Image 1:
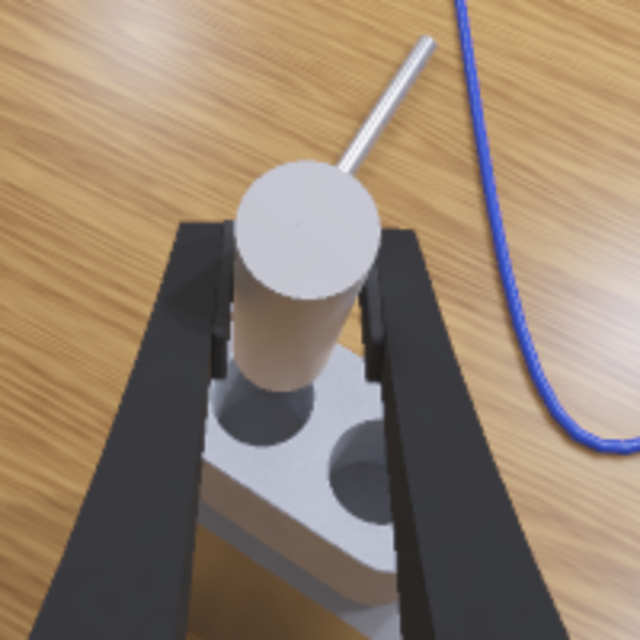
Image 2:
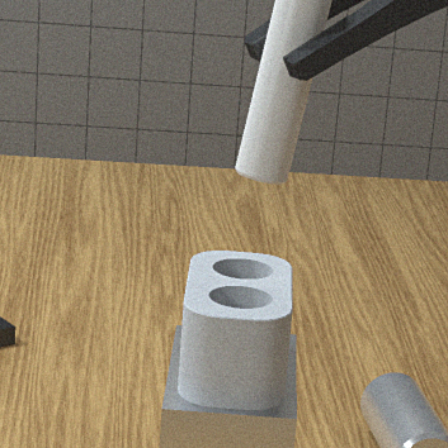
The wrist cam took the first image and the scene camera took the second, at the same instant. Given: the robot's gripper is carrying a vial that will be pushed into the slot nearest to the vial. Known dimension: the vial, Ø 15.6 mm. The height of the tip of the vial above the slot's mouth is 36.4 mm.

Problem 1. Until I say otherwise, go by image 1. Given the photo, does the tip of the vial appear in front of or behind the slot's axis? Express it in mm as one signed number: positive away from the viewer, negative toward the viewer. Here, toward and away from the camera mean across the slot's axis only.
-4.6
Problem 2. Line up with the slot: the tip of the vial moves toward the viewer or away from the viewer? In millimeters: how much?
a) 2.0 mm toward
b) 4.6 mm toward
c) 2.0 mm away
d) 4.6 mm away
d
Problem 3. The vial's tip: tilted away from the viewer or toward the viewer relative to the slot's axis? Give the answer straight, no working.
Away
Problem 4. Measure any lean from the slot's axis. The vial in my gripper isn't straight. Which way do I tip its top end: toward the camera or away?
Away from the camera.
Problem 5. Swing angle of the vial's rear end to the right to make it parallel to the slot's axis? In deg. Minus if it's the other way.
-1.2
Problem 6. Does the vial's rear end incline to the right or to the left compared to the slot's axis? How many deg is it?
1.2° right
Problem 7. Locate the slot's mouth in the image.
[263, 396]
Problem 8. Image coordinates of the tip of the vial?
[282, 342]
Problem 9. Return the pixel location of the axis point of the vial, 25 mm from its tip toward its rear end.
[291, 303]
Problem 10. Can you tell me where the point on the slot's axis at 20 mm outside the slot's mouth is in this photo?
[266, 354]
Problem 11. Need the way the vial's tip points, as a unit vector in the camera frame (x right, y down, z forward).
[-0.13, 0.39, 0.91]
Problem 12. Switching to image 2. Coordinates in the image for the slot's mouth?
[240, 297]
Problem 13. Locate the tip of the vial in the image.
[260, 177]
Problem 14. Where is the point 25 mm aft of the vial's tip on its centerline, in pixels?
[280, 94]
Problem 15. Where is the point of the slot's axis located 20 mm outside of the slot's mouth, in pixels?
[245, 233]
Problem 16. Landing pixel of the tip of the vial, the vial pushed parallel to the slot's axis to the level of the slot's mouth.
[250, 293]
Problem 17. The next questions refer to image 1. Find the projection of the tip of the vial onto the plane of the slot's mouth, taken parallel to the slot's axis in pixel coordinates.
[273, 421]
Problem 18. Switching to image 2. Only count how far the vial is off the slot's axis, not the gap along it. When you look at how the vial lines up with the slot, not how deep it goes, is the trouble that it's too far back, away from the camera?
Yes
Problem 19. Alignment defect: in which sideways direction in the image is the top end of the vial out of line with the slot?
Right
